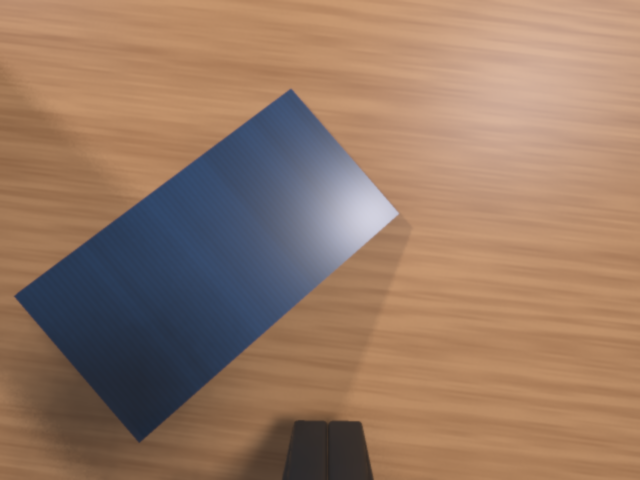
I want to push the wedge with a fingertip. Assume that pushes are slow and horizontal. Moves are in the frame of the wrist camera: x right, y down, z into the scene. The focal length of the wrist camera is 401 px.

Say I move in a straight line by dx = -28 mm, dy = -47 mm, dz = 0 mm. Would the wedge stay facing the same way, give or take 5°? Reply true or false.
false
